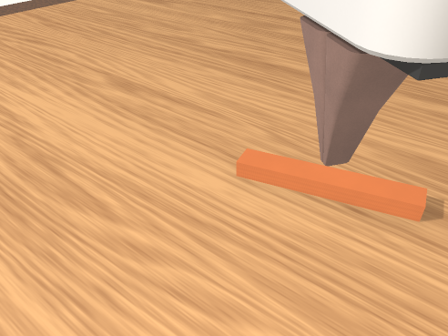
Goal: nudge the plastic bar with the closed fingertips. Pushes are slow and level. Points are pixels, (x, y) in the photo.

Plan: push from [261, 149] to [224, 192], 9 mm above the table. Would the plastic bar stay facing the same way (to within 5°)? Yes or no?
No
